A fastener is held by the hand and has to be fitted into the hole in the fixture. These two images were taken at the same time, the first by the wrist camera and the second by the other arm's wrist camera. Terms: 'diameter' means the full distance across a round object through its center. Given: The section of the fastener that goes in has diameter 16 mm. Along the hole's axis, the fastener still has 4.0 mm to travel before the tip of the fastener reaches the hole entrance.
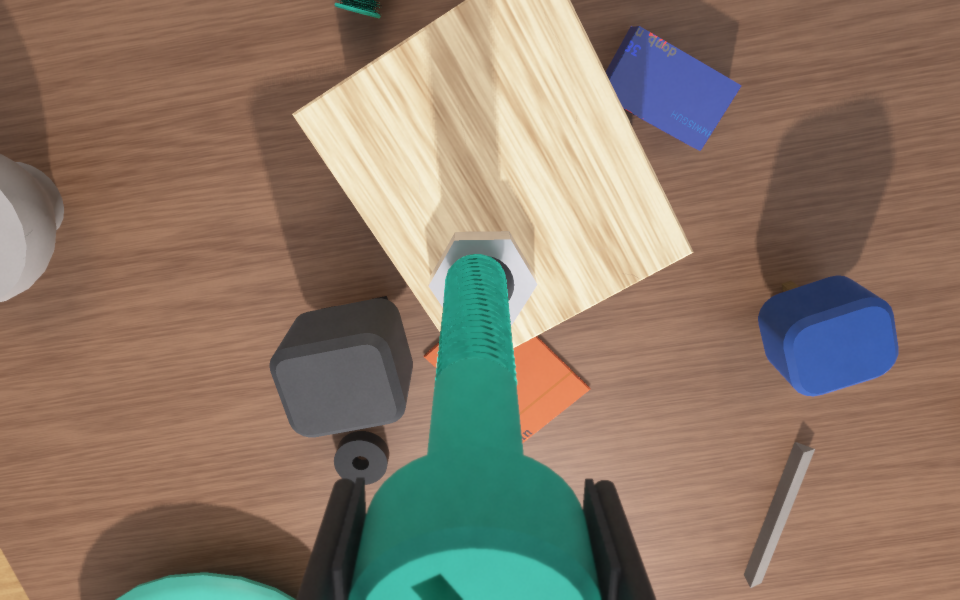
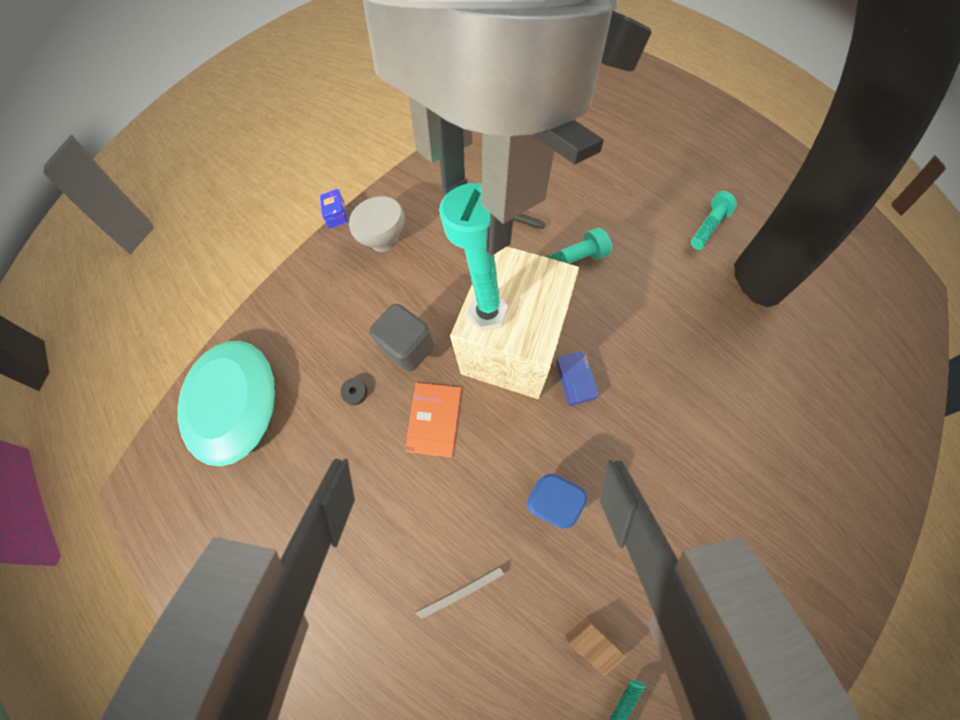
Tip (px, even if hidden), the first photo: (476, 281)
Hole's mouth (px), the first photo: (483, 285)
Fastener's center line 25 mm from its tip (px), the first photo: (475, 326)
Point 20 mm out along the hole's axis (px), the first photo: (484, 315)
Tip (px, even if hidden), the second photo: (488, 302)
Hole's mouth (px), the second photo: (487, 309)
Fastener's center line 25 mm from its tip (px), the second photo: (485, 284)
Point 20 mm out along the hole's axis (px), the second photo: (486, 294)
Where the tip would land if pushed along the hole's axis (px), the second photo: (488, 305)
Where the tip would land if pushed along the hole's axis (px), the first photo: (476, 276)
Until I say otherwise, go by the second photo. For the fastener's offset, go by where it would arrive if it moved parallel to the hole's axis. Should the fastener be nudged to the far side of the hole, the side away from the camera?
No
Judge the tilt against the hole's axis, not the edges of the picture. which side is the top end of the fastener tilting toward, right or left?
left
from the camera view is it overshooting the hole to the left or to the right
to the right
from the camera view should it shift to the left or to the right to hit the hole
to the left
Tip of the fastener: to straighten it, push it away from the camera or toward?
Toward
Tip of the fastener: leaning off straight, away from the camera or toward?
Away
